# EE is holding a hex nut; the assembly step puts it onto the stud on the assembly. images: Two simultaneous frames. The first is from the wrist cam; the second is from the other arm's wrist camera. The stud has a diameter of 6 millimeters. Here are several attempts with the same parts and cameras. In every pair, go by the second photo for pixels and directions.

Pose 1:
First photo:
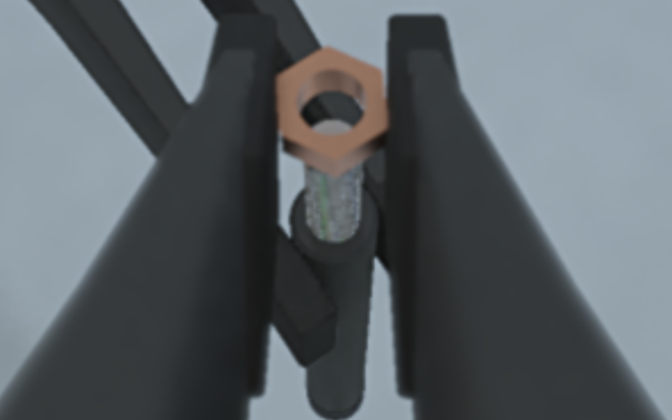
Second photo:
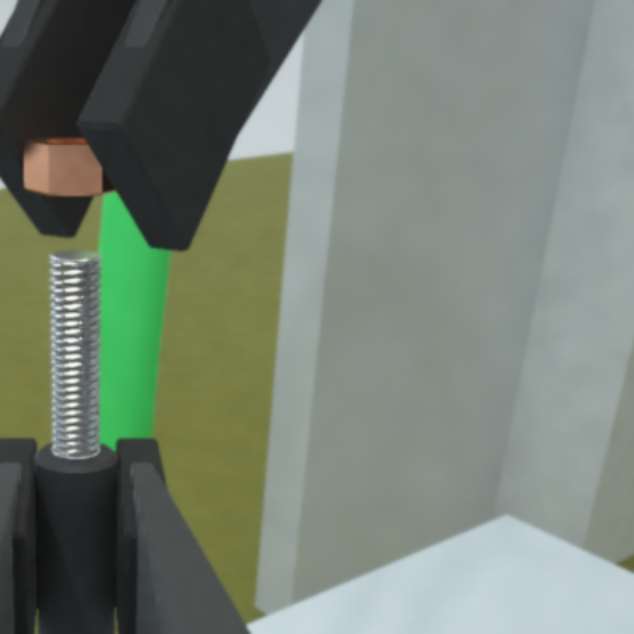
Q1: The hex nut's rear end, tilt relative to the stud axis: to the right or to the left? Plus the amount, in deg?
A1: 0°

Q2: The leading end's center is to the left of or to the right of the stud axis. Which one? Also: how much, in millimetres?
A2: 0 mm
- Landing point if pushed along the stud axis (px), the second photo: (75, 254)

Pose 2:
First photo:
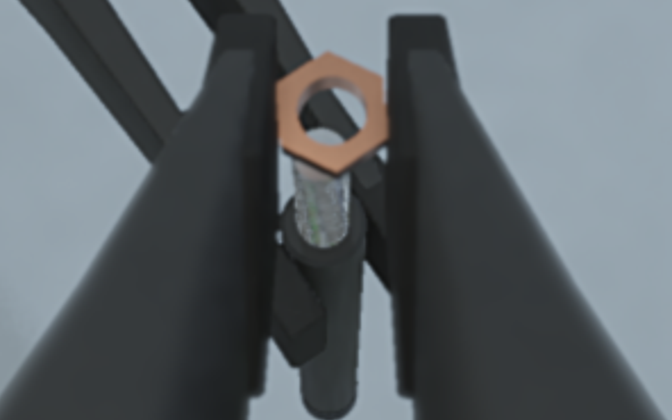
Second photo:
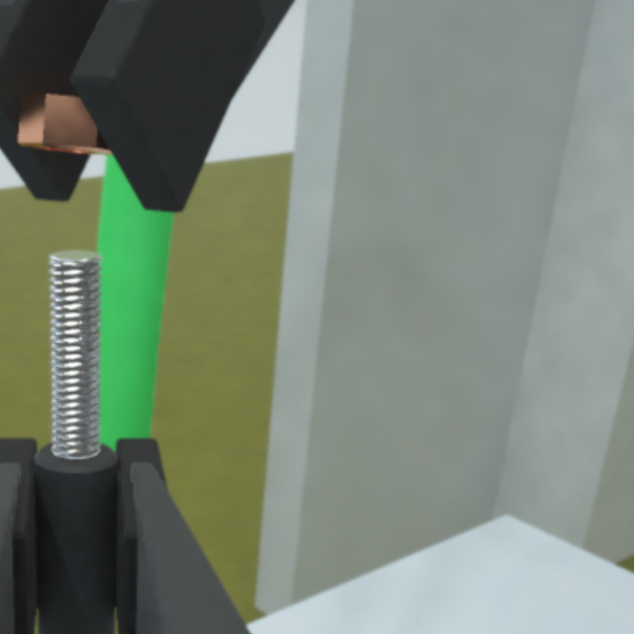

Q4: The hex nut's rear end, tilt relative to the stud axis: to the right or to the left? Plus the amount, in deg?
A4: Right, 5°

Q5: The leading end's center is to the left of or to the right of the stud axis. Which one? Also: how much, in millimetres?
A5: Left, 1 mm
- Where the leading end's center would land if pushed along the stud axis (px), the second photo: (69, 252)
